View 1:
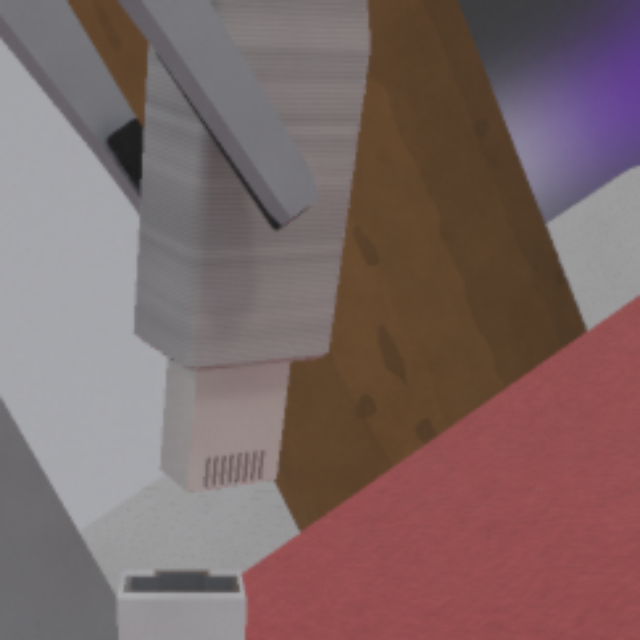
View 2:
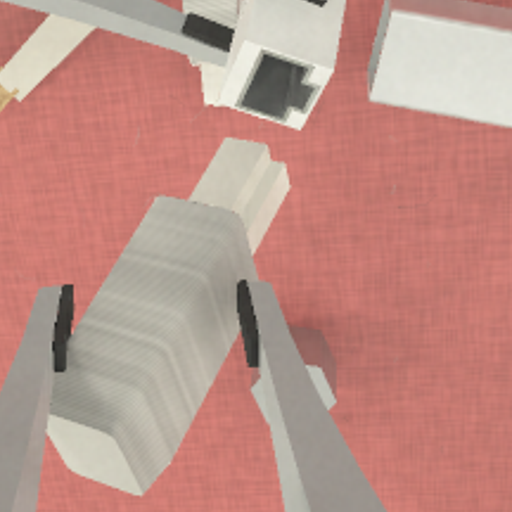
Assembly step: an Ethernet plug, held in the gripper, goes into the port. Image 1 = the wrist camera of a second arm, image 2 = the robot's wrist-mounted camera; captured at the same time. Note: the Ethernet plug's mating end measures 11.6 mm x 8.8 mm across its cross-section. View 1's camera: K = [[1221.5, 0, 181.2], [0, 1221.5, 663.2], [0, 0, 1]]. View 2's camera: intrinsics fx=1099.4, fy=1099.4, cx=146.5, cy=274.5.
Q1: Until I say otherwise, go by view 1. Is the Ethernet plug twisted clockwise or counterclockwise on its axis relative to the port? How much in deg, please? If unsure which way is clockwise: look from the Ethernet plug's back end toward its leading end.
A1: Counterclockwise, 28.6°
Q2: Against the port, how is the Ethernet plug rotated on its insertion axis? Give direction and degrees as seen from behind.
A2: Anticlockwise 28.6°
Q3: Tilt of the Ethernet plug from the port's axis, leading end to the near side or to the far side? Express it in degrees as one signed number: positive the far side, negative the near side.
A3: 13.8
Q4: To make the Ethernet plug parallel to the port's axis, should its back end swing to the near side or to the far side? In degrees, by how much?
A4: Far side, 13.8°
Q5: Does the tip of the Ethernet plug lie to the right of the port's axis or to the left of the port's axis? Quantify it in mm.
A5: Right, 4.1 mm
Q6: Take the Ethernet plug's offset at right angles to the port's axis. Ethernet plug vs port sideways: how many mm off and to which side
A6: 4.1 mm, right
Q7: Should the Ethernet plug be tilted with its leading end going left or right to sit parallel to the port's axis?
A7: Right
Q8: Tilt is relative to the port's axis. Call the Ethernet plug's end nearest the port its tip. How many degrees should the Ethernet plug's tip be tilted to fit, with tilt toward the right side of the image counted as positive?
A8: 4.3°
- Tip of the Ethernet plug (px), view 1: (217, 475)
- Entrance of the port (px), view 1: (181, 584)
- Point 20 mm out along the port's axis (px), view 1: (181, 410)
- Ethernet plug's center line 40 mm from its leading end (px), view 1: (254, 92)
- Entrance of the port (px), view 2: (273, 87)
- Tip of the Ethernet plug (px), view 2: (254, 167)
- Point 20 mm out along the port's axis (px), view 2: (252, 189)
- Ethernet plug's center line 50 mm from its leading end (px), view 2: (93, 448)
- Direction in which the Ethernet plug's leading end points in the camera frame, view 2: [0.45, -0.75, 0.48]
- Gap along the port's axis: 12.6 mm
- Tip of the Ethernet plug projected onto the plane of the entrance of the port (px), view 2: (267, 105)
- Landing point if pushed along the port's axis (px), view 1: (216, 583)
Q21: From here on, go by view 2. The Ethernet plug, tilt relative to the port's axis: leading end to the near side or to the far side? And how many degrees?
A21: Near side, 1.7°
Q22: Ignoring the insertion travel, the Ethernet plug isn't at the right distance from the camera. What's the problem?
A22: It's too far from the camera.
